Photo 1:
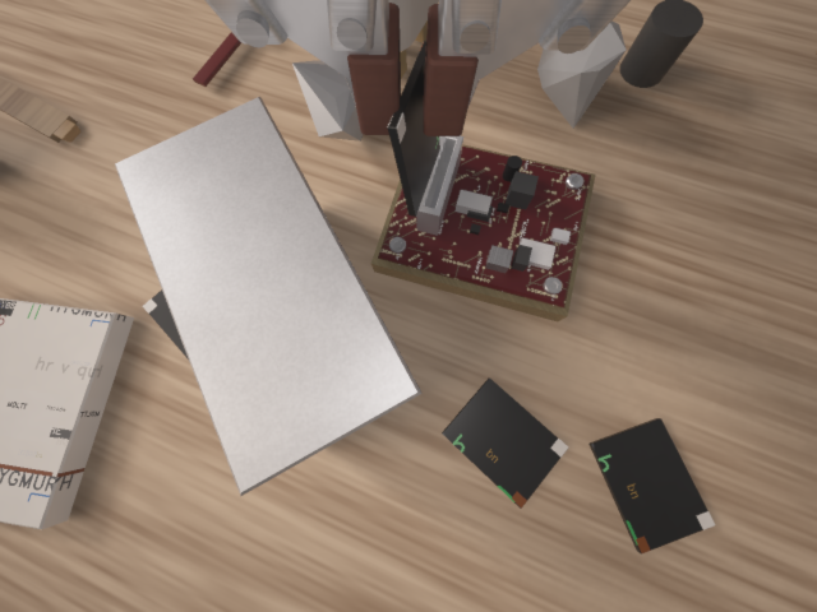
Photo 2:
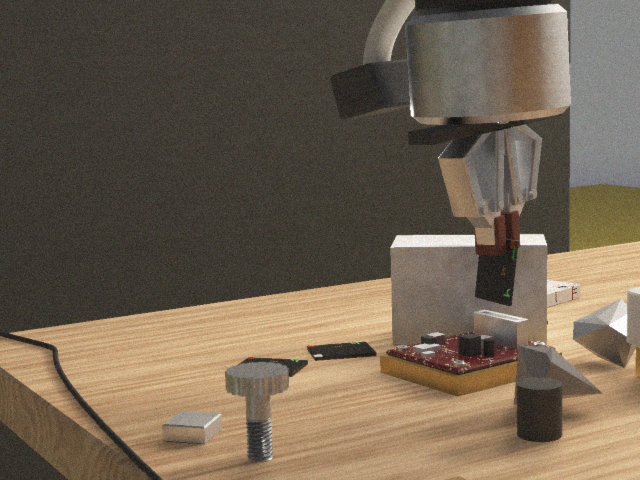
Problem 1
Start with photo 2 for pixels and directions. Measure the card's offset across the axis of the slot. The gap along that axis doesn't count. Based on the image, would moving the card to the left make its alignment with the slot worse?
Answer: Yes

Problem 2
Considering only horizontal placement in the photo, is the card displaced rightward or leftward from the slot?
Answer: It's displaced leftward.

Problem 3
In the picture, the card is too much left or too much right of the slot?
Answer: Too much left

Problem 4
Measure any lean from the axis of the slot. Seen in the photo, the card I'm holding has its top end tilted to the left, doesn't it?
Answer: No

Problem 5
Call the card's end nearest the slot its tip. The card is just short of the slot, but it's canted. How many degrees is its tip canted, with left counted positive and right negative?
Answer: +6°

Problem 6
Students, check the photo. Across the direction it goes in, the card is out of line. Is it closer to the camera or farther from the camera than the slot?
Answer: Farther

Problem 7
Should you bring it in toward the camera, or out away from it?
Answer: In toward the camera

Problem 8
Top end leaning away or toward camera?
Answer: away

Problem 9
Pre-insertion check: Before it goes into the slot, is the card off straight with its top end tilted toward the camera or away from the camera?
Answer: Its top end is tilted 3° away from the camera.

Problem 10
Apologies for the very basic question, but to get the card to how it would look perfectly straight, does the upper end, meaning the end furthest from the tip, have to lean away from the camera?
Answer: No
